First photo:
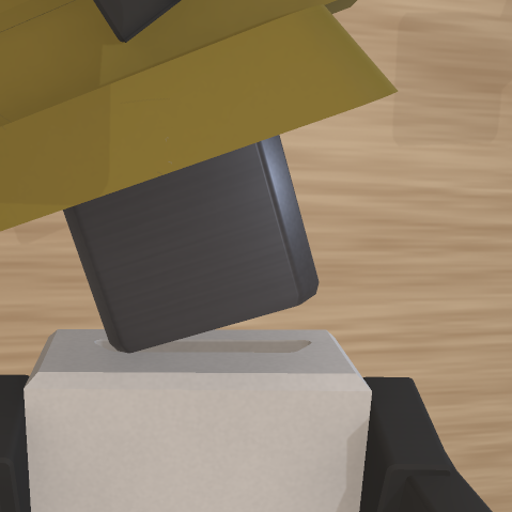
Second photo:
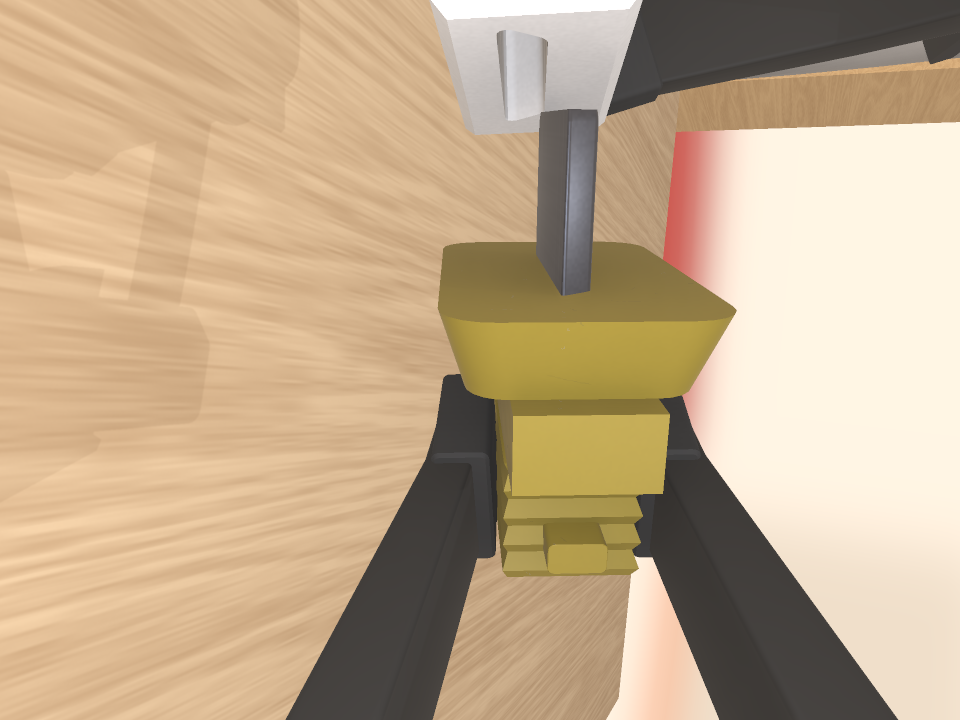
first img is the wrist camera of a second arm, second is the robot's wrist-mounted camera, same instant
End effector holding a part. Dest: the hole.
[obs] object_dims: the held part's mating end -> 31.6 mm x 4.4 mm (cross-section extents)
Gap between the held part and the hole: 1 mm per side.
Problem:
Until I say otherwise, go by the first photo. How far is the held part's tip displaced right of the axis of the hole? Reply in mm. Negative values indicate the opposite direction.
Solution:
1.5
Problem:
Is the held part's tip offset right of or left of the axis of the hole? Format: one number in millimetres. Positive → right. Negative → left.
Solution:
1.5
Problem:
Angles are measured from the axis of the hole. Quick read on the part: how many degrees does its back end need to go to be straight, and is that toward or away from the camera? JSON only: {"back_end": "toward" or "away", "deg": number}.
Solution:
{"back_end": "toward", "deg": 2}
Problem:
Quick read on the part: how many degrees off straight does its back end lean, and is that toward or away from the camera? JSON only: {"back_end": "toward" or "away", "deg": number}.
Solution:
{"back_end": "away", "deg": 2}
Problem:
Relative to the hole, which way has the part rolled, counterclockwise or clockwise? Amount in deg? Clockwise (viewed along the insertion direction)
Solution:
clockwise, 6°
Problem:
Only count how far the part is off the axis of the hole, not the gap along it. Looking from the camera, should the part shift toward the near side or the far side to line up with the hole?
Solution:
Far side
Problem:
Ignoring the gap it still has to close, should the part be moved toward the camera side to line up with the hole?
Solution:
No
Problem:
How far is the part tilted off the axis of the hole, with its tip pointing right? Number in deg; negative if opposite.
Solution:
18
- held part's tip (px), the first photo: [212, 326]
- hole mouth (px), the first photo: [202, 345]
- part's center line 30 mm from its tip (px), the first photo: [147, 119]
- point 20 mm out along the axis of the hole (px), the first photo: [205, 214]
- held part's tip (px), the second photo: [567, 110]
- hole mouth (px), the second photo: [523, 81]
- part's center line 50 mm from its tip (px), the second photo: [555, 433]
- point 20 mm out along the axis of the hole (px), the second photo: [526, 219]
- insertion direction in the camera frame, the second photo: [-0.02, -1.00, 0.01]
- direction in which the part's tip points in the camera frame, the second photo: [0.00, -0.95, -0.31]
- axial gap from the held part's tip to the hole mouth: 4.9 mm
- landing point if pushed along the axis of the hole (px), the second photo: [566, 76]
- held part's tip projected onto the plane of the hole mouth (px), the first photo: [211, 358]
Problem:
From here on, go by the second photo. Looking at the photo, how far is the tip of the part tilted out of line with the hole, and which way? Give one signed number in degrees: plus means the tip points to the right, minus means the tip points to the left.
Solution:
3°
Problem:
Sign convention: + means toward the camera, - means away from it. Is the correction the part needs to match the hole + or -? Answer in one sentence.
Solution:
The correction is -.
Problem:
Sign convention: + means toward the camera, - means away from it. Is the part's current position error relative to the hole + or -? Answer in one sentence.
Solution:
The error is +.
